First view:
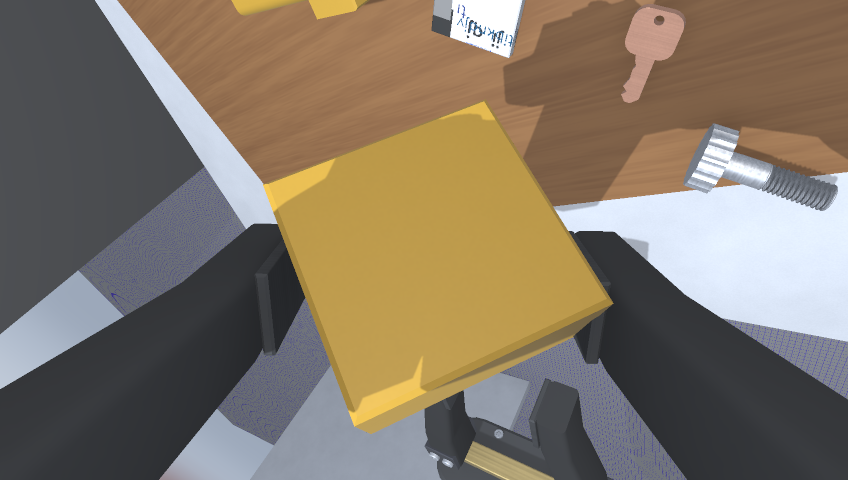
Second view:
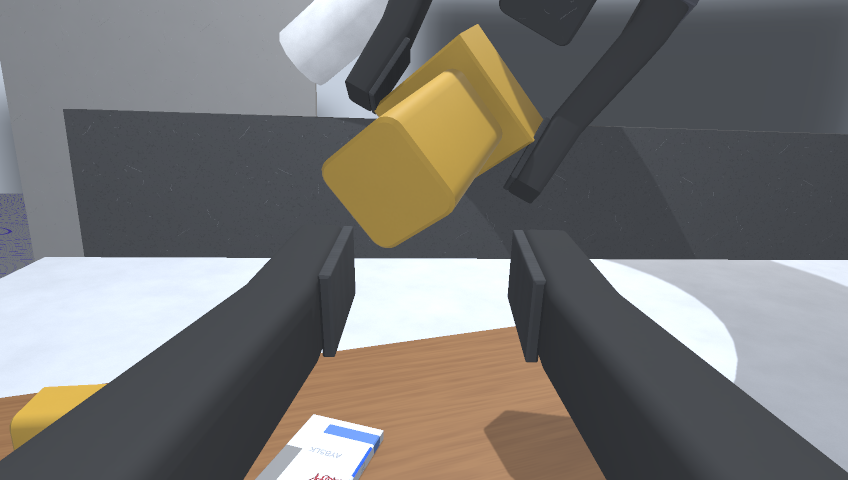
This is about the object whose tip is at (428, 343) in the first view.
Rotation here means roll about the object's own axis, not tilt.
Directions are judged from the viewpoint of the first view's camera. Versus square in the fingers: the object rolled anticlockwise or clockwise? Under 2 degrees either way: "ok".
anticlockwise

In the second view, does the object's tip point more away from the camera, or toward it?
toward
